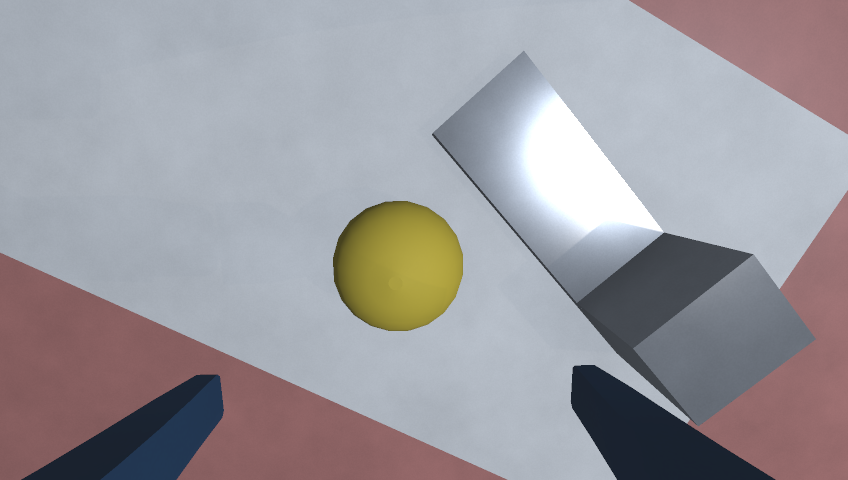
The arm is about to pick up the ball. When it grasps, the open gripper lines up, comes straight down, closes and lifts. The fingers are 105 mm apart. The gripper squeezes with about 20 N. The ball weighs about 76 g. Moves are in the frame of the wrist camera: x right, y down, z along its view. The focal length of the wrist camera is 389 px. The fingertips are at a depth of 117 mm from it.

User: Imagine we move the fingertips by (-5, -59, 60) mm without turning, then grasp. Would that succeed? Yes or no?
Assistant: No

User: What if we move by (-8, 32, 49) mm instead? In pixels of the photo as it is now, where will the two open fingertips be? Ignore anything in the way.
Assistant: (263, 424) and (510, 417)

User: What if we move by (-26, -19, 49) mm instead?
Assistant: (221, 302) and (468, 297)

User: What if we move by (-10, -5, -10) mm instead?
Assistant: (167, 391) and (551, 381)

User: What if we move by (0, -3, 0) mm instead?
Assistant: (222, 384) and (571, 375)

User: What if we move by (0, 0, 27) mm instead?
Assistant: (260, 364) and (543, 357)

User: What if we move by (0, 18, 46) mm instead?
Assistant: (279, 394) and (530, 387)

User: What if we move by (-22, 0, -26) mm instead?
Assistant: (67, 438) and (519, 425)
